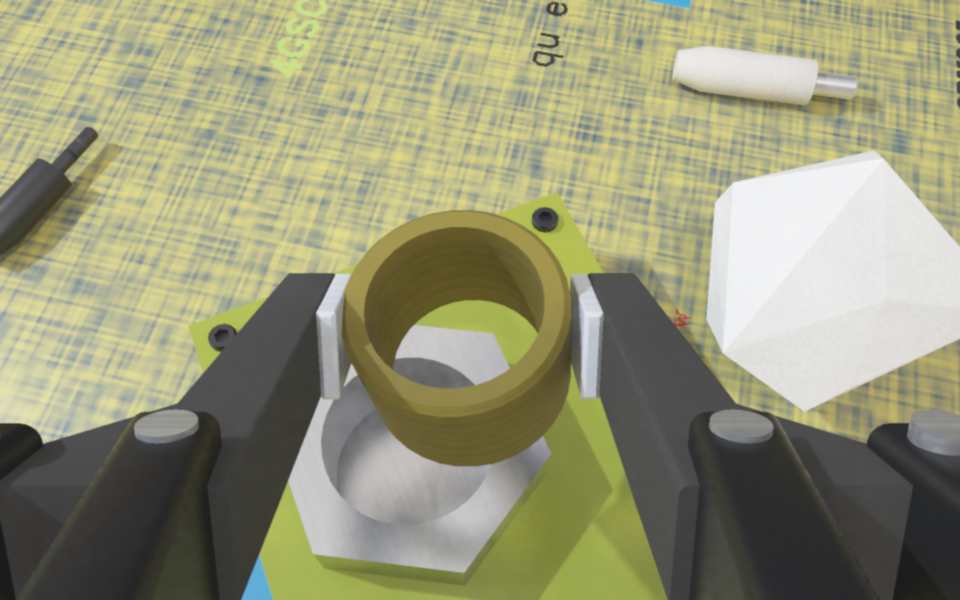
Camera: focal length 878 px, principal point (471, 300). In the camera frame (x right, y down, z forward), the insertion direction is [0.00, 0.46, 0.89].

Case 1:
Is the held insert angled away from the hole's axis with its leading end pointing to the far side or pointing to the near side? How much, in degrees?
1° to the near side
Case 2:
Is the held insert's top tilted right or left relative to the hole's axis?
left
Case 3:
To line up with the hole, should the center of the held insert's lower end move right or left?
left
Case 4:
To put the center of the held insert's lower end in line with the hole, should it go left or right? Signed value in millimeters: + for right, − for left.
-10.2
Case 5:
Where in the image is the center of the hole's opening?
(408, 437)
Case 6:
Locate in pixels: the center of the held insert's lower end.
(470, 369)
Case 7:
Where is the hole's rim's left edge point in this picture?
(321, 446)
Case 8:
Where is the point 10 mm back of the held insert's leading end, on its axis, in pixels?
(462, 338)
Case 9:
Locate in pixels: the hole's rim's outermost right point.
(494, 427)
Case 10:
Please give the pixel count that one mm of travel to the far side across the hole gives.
5.8
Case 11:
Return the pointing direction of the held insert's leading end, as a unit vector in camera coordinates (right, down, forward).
[0.10, 0.46, 0.88]
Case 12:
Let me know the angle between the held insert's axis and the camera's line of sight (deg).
24
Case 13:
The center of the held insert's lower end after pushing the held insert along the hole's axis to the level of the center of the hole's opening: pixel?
(470, 435)
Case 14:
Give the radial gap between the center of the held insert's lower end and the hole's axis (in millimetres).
10.2
